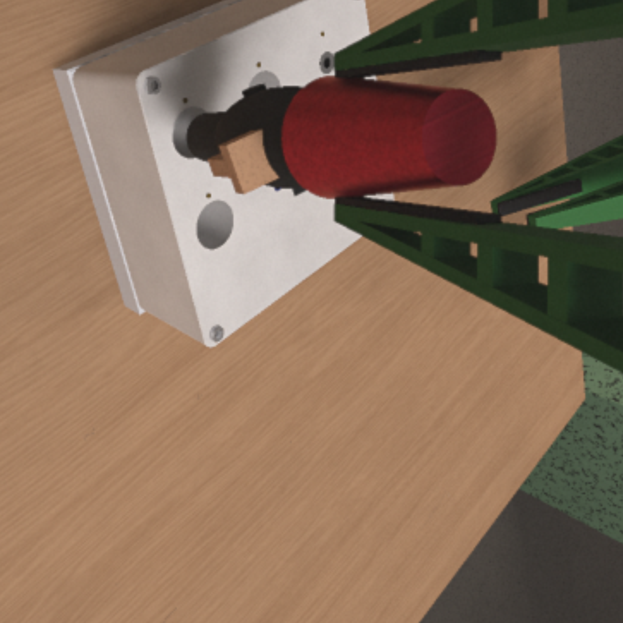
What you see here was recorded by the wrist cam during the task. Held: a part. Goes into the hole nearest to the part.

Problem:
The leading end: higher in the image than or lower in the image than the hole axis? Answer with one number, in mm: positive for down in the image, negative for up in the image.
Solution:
0.7
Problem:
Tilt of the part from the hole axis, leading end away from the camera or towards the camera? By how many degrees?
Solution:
15° away
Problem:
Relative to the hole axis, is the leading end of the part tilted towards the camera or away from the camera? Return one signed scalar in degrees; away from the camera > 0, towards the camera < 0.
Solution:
15
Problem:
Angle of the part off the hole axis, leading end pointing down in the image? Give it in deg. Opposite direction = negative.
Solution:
5
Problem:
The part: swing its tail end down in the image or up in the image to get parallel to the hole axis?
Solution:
down
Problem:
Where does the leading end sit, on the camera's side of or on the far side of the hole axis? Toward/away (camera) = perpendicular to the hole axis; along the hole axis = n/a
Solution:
camera's side
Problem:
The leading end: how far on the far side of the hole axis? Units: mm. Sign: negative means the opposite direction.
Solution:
-4.0
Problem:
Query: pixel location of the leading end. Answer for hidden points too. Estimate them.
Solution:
(207, 137)
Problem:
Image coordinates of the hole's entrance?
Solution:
(192, 132)
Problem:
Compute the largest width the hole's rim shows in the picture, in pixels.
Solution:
53
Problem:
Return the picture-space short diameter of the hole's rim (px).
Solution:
40
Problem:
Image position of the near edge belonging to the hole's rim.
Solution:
(172, 129)
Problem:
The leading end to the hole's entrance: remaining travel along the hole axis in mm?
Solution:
12.1 mm
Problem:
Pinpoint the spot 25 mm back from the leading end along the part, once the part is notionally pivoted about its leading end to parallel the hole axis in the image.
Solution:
(264, 147)
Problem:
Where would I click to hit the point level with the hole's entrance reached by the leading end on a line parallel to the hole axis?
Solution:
(183, 133)
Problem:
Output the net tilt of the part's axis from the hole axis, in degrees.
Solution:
16
